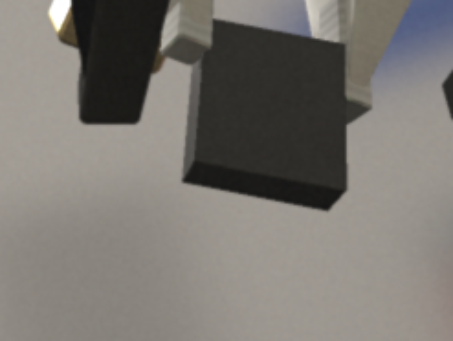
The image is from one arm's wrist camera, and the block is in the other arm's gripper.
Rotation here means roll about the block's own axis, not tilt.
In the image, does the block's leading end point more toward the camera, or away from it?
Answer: toward

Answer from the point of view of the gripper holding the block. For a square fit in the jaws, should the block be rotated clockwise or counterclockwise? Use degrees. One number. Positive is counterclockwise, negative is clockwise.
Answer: 16
